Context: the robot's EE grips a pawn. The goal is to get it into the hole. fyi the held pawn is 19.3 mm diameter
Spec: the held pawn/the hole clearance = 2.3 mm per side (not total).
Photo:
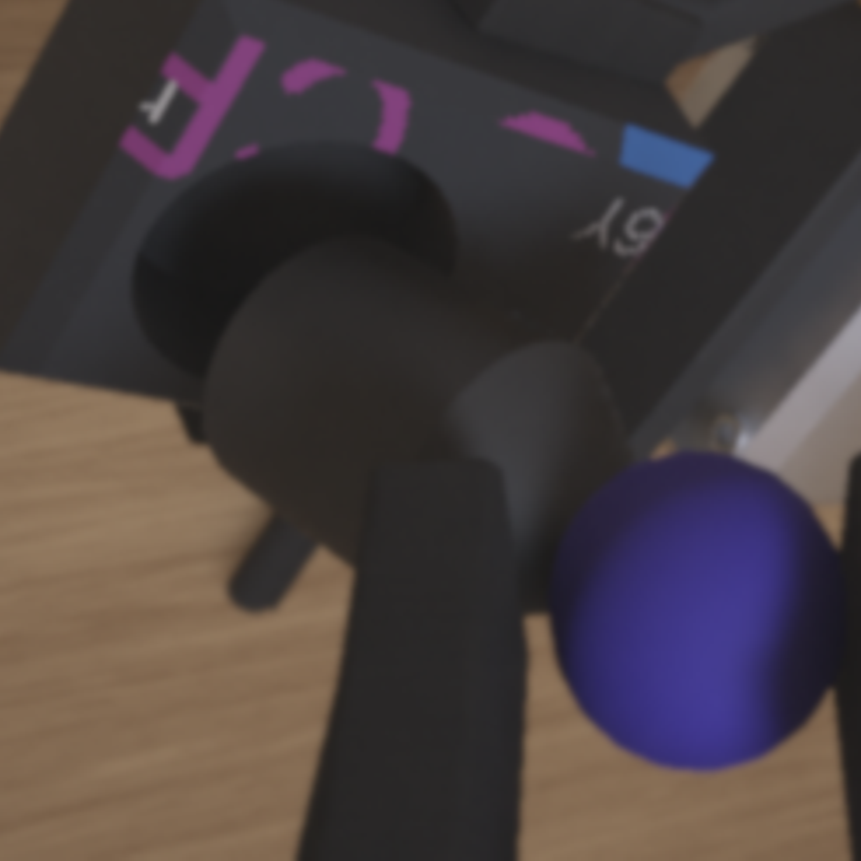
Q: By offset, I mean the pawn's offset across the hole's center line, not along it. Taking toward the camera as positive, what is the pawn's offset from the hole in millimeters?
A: -2.3 mm
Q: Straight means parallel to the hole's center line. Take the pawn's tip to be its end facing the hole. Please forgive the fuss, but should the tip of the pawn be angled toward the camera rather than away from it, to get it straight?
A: Yes
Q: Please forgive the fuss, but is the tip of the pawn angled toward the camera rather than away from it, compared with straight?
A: No
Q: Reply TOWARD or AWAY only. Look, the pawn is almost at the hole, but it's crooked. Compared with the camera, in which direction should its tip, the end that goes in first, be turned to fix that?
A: TOWARD
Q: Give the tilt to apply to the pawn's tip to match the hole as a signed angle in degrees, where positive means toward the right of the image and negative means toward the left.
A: +29°
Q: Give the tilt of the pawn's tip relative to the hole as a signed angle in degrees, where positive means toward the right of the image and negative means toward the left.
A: -29°
